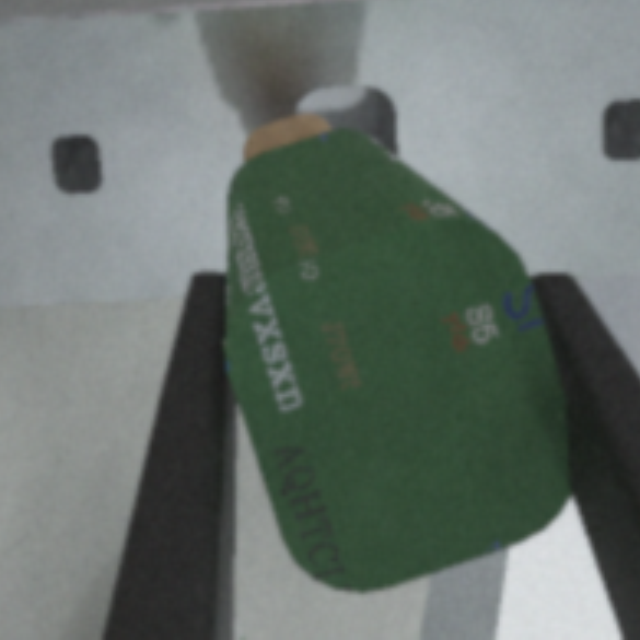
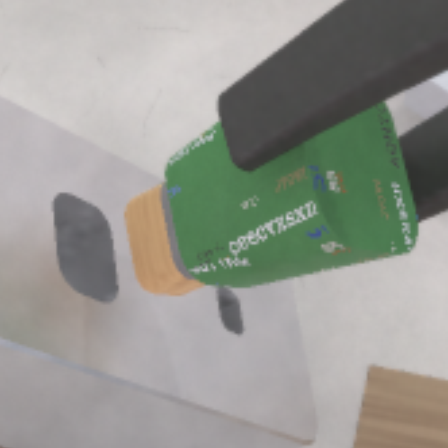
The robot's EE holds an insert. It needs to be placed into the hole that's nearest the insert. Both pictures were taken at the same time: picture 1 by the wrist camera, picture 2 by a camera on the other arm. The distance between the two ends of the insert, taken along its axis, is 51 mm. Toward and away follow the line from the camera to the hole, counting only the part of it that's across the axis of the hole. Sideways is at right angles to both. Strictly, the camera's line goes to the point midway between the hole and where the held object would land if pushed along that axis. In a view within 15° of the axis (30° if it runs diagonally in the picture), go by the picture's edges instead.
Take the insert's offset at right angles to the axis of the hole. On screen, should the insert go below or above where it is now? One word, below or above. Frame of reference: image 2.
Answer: above
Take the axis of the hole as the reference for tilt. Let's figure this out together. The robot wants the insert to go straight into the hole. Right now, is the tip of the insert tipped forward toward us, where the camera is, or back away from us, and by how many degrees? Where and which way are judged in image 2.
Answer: Back away from us, 8.3 degrees.
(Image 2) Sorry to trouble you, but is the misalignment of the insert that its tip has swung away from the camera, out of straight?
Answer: Yes
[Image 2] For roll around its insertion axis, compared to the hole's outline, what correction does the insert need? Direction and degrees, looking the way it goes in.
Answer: Clockwise 12.2°
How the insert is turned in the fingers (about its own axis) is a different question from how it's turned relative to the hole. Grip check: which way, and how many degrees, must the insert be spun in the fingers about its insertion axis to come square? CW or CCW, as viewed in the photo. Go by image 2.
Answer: CW 13.3°
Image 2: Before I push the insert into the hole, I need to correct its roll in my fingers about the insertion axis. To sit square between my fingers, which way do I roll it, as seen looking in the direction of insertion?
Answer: Clockwise
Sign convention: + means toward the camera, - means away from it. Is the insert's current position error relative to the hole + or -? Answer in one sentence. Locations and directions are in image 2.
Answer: The error is -.
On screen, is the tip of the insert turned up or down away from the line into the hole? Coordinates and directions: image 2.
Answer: up
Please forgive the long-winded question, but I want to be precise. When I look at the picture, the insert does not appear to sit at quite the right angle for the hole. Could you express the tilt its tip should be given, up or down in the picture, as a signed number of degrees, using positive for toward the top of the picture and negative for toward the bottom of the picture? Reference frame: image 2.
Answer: -2.4°
